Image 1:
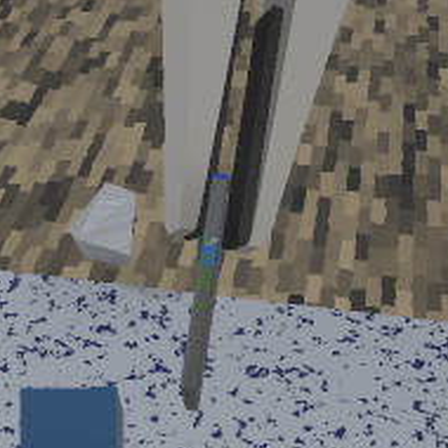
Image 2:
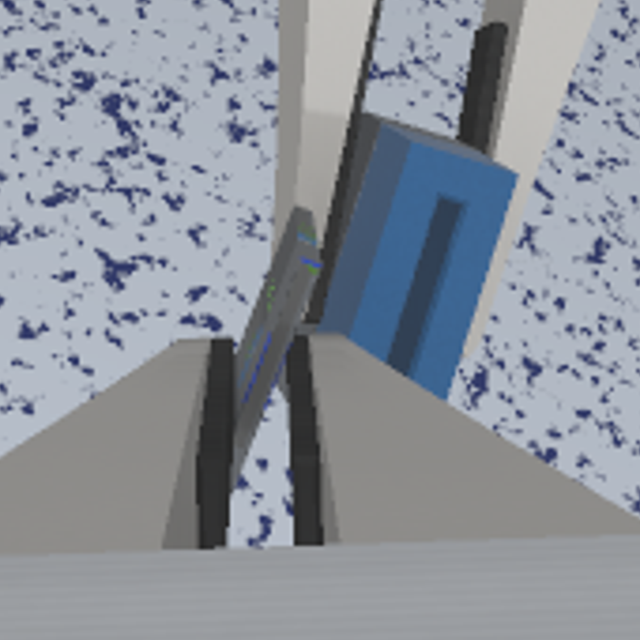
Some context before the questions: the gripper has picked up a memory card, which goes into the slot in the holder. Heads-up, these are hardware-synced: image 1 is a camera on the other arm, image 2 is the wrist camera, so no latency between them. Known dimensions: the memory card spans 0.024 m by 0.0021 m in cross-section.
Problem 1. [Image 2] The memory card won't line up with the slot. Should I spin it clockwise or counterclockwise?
Spin it 4° counterclockwise.
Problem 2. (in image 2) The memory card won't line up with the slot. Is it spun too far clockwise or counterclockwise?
It's spun 4° too far clockwise.
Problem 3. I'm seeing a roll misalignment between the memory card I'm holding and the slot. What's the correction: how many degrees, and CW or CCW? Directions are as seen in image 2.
4° CCW
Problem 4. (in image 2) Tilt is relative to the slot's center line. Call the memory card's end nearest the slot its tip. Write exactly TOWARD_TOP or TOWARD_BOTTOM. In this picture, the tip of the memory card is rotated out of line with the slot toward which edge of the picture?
TOWARD_BOTTOM
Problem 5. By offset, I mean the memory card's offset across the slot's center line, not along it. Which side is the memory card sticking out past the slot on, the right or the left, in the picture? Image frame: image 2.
left
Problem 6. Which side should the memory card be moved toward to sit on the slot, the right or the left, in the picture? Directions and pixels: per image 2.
right
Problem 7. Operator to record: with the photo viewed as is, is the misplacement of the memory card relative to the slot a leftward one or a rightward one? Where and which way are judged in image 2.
Leftward
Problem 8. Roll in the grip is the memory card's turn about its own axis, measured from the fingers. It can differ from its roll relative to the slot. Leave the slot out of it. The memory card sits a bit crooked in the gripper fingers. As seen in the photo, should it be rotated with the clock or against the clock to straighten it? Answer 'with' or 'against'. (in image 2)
against
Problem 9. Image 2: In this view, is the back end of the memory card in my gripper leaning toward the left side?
Yes
